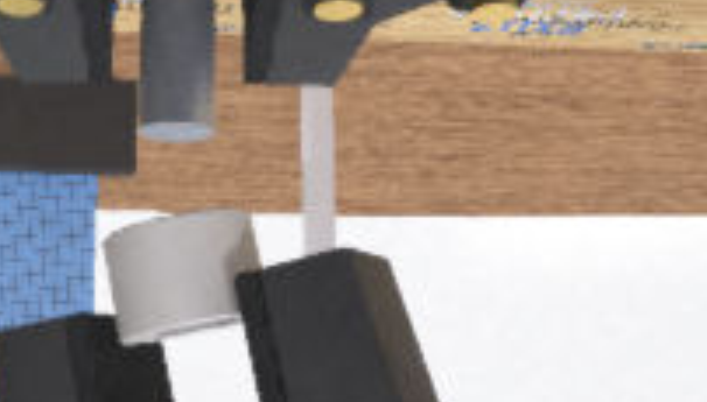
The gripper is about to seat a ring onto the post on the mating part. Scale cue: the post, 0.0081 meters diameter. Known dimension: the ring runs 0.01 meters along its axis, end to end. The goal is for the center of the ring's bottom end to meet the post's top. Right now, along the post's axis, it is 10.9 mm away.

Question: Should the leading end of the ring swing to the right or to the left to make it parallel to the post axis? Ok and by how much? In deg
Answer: 12° right
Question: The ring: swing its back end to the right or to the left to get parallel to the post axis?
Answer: left
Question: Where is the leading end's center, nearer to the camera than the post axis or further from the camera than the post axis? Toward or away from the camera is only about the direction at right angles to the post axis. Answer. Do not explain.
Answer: nearer
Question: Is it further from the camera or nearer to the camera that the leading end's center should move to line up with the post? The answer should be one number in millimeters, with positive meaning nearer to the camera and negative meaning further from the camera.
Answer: -4
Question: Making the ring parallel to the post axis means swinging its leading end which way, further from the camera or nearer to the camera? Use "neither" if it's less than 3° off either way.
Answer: neither
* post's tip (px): (176, 132)
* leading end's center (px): (176, 227)
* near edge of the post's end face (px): (176, 122)
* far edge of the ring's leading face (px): (175, 239)
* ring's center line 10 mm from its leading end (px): (195, 324)
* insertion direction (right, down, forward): [0.02, -0.94, 0.34]
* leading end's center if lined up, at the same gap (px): (174, 233)
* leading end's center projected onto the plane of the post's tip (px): (177, 123)
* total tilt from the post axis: 12°
